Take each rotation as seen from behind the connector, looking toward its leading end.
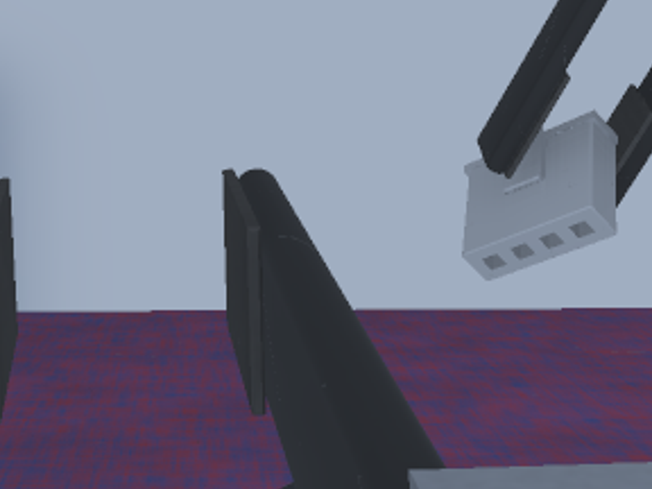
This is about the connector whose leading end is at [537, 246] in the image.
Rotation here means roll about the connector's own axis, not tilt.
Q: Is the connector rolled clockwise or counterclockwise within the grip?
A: Counterclockwise

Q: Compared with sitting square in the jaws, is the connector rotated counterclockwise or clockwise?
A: Counterclockwise
